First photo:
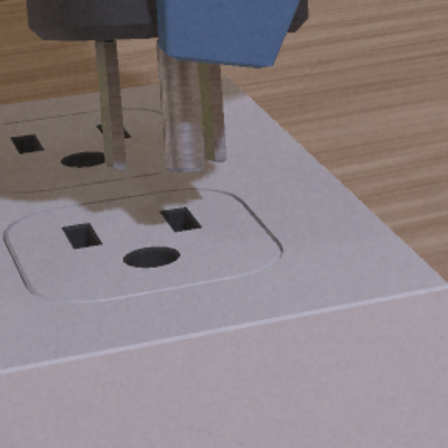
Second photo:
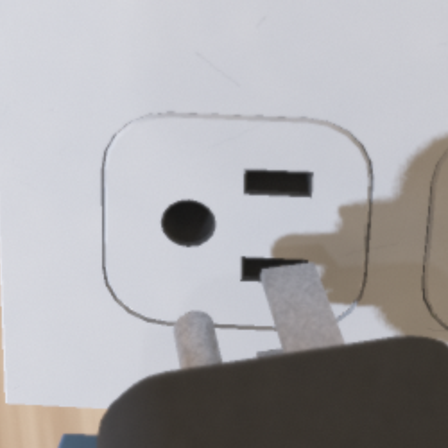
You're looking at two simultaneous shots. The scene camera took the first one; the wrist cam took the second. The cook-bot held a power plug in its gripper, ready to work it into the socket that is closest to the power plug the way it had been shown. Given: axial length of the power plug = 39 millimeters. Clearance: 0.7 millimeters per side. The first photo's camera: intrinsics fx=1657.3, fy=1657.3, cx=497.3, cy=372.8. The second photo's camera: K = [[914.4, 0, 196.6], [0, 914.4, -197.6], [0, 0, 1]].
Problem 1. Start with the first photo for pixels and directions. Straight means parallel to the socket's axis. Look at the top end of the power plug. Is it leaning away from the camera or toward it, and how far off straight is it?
Away from the camera, 13.9 degrees
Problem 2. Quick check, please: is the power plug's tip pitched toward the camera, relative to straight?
Yes
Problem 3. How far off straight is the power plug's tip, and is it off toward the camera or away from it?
13.9°, toward the camera
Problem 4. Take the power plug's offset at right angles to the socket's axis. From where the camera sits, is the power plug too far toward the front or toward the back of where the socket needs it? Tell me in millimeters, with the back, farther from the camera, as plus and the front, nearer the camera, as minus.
+2.0 mm
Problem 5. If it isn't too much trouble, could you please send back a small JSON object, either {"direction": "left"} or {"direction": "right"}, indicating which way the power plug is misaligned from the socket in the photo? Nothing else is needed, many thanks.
{"direction": "right"}
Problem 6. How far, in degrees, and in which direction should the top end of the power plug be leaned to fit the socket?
2.1° to the left
